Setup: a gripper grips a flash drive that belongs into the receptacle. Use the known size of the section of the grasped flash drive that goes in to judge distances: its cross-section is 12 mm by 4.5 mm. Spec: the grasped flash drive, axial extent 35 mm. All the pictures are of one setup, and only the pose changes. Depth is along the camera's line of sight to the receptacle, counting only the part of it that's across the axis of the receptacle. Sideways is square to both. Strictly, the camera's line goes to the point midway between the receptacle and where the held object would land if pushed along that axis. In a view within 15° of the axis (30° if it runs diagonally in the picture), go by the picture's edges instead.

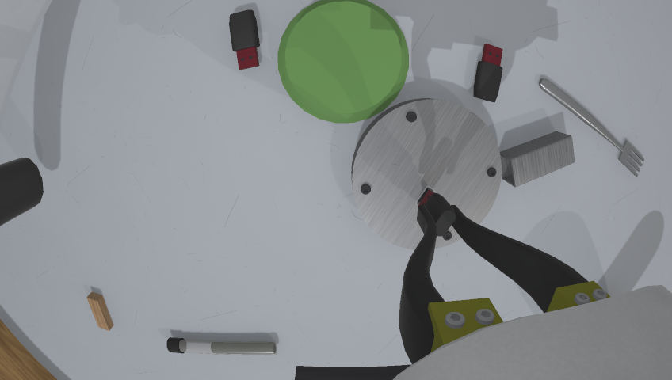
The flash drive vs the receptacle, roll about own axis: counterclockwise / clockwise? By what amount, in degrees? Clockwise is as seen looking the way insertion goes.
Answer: 0°

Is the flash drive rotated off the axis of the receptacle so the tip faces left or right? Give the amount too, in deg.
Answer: 0°

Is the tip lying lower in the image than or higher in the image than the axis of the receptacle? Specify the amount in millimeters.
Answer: 0.0 mm

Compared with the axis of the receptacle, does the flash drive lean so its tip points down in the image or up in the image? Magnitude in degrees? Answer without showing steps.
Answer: 0°

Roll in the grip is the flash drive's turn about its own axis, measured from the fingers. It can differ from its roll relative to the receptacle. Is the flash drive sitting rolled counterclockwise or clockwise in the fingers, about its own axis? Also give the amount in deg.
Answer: clockwise, 30°

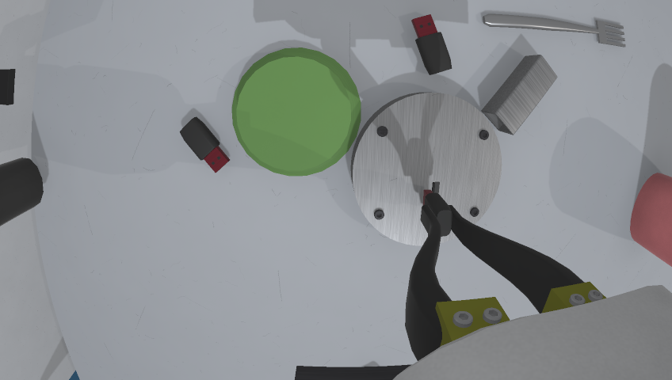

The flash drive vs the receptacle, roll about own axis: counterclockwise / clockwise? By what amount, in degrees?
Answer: counterclockwise, 2°

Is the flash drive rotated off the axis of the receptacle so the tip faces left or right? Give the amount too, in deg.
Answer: right, 2°

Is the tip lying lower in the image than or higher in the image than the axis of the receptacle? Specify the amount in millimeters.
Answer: lower, 3.8 mm

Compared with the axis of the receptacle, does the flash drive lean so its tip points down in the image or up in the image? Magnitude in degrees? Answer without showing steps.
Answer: 0°

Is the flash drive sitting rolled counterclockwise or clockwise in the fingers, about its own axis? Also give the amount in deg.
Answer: counterclockwise, 2°

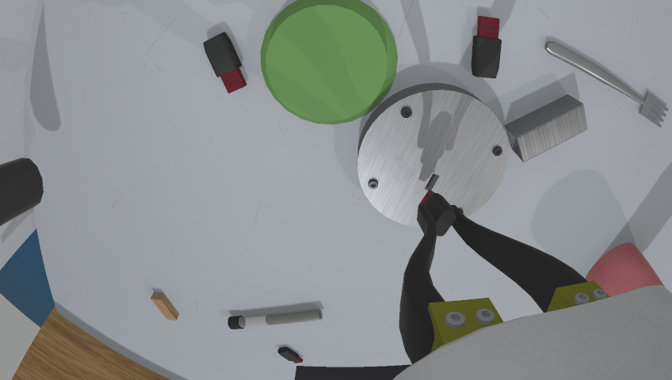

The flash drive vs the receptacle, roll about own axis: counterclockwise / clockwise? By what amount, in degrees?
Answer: clockwise, 10°

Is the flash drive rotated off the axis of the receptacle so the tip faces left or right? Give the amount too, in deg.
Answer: left, 9°

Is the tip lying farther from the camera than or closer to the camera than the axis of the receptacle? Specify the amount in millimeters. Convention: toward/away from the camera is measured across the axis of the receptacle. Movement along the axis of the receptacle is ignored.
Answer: farther, 2.0 mm

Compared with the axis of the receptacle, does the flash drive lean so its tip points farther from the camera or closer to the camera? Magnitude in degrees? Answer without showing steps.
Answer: farther, 13°

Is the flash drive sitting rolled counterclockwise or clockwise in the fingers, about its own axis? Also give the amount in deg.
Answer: clockwise, 29°

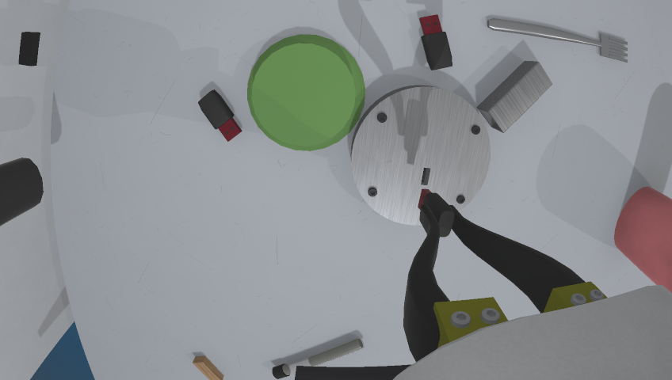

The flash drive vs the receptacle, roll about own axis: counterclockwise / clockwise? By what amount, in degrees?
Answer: clockwise, 3°

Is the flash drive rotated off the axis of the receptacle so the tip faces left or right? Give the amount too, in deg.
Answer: left, 5°

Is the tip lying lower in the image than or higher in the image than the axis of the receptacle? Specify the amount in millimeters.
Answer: lower, 4.9 mm

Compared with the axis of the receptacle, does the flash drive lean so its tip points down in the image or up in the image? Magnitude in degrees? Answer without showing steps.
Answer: down, 2°

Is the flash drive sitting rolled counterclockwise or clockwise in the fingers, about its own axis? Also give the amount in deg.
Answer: clockwise, 7°

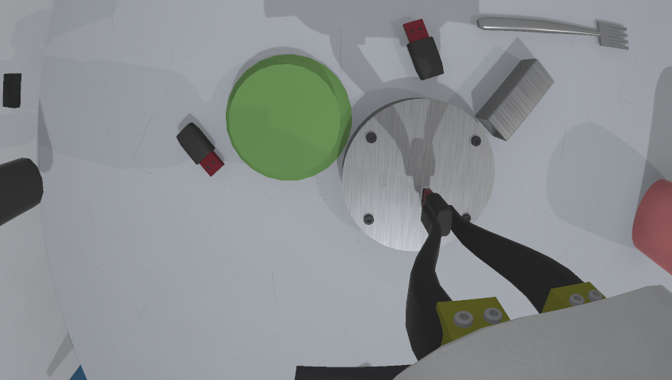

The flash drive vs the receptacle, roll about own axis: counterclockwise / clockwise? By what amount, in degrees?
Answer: 0°

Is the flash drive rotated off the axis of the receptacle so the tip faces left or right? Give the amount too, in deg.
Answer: 0°

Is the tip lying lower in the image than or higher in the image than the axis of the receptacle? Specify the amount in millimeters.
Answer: 0.0 mm

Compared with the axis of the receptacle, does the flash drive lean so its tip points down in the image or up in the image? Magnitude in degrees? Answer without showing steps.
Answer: 0°

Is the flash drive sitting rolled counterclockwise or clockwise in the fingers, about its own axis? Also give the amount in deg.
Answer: 0°

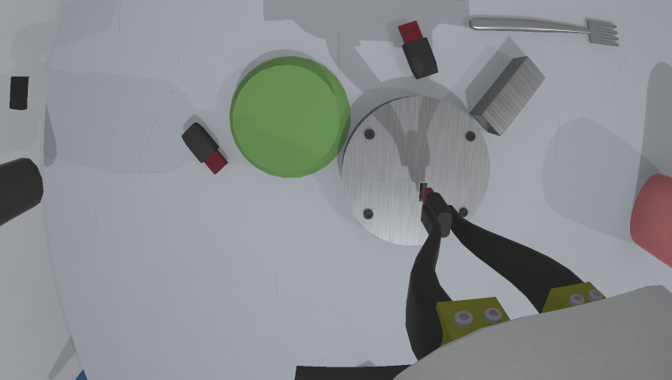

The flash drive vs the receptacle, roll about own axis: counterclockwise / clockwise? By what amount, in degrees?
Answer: clockwise, 1°

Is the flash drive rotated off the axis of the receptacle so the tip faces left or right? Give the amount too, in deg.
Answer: 0°

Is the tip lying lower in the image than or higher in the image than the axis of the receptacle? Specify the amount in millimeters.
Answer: 0.0 mm

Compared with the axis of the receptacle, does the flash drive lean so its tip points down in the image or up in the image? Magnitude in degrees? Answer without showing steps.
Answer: up, 6°

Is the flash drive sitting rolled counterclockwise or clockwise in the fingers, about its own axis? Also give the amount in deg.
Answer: 0°

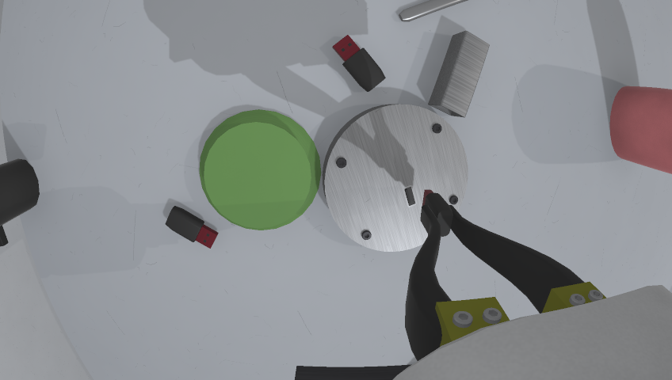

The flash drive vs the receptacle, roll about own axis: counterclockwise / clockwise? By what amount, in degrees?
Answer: clockwise, 22°

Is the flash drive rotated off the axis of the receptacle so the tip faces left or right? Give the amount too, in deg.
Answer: right, 8°

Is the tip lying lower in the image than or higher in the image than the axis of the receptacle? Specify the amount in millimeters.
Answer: higher, 2.2 mm

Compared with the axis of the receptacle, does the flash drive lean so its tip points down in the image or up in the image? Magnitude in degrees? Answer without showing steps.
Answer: up, 3°

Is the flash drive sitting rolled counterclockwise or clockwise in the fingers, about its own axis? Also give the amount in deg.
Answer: clockwise, 3°

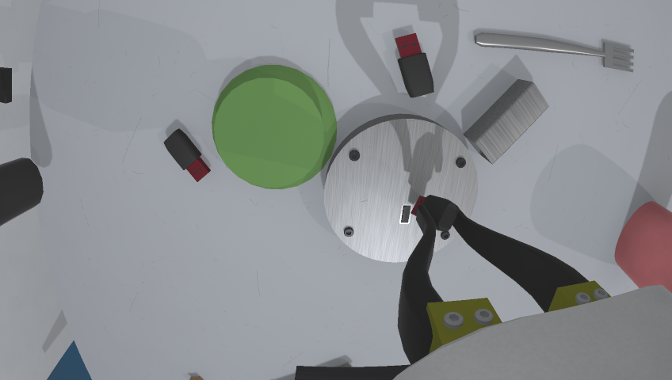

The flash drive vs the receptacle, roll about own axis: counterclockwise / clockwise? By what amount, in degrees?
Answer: clockwise, 28°

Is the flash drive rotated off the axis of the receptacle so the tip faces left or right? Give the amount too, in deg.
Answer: left, 19°

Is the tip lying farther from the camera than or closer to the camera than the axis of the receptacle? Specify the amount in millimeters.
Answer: closer, 4.3 mm

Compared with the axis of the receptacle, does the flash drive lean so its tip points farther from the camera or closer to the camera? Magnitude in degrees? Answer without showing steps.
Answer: farther, 10°

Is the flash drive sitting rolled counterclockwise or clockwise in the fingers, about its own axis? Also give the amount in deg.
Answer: clockwise, 29°
